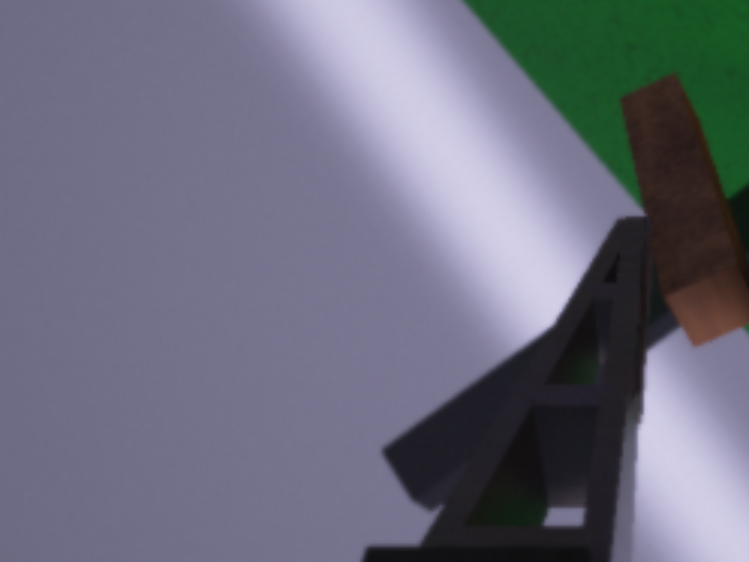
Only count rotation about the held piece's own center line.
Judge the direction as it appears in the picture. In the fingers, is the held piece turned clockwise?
no
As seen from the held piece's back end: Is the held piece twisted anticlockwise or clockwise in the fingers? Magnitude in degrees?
23° anticlockwise
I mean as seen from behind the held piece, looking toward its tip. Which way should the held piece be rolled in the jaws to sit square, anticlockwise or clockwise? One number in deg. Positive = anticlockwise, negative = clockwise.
-23
